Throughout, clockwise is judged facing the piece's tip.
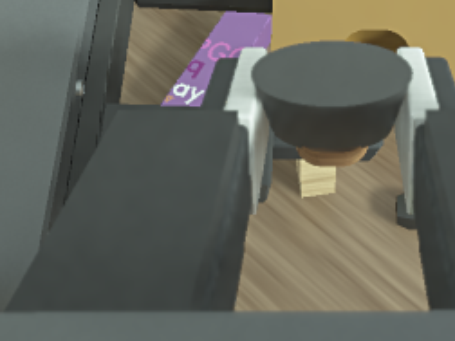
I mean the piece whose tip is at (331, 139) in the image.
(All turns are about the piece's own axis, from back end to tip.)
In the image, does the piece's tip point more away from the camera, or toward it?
Away
